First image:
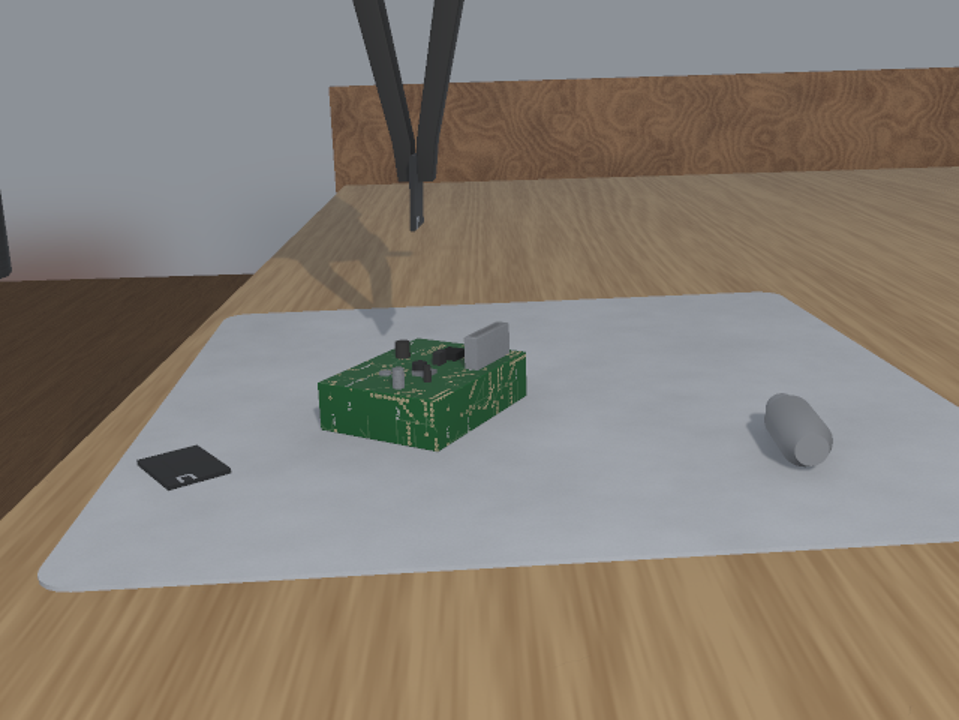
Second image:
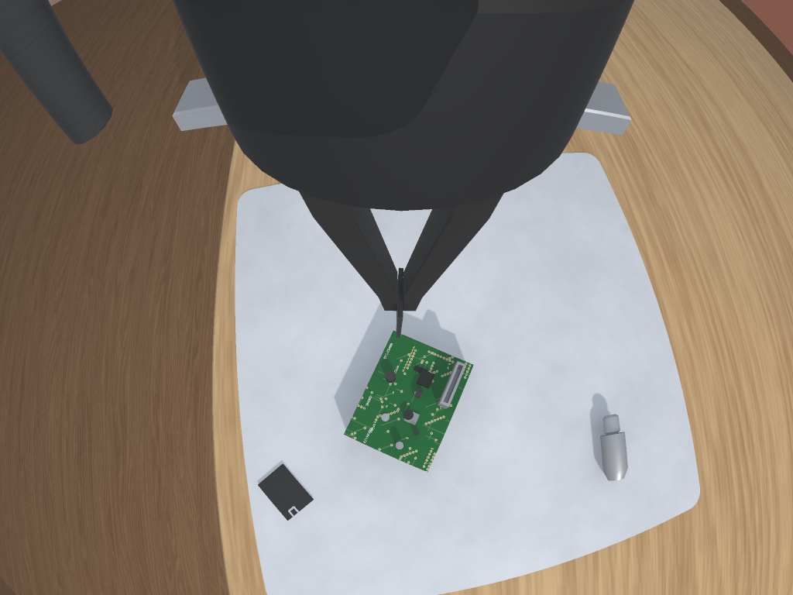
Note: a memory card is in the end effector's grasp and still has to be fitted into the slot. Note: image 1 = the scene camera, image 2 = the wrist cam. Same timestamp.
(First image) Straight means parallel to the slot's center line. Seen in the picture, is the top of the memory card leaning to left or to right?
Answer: right
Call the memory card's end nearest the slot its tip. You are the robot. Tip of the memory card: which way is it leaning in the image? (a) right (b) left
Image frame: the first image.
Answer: b
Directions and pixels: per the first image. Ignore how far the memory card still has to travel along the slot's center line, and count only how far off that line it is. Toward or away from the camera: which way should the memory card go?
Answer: Toward the camera
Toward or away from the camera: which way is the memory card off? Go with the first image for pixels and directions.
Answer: Away from the camera
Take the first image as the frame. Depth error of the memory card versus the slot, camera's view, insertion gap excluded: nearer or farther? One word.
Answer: farther
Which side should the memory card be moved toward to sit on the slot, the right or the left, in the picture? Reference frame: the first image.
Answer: right
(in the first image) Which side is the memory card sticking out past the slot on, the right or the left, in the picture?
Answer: left
